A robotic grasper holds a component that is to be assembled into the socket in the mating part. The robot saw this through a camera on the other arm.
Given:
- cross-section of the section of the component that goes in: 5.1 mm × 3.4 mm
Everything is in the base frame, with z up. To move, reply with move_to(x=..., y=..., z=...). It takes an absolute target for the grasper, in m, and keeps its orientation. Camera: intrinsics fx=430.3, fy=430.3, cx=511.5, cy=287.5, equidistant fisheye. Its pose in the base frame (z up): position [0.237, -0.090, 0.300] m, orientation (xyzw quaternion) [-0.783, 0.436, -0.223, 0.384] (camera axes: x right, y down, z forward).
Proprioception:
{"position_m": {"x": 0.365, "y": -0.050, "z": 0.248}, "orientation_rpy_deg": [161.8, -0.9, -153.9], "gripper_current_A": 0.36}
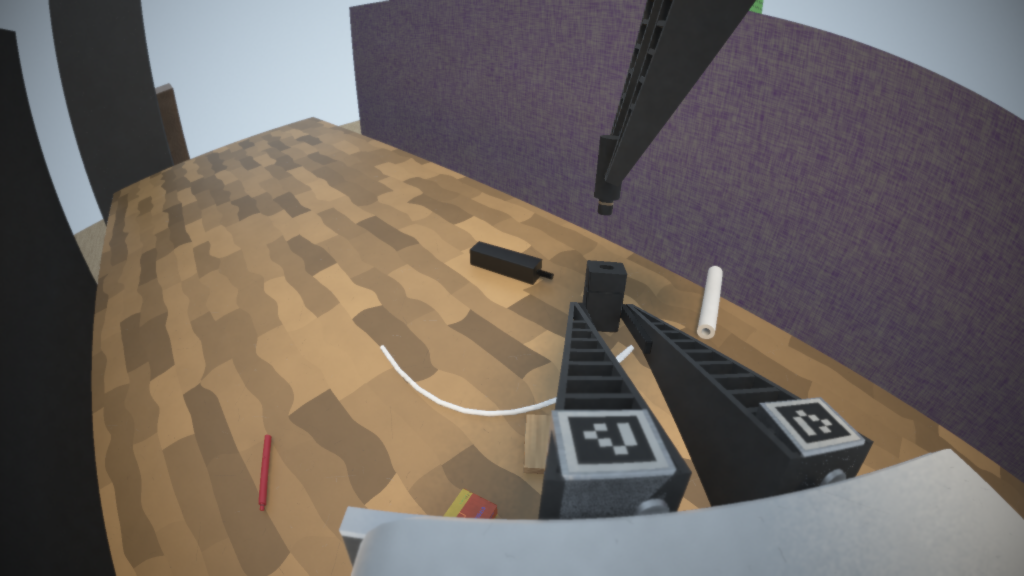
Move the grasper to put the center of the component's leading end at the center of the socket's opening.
move_to(x=0.363, y=-0.054, z=0.228)

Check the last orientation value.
[161.8, -0.9, -153.9]

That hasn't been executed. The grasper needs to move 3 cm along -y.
move_to(x=0.365, y=-0.080, z=0.248)
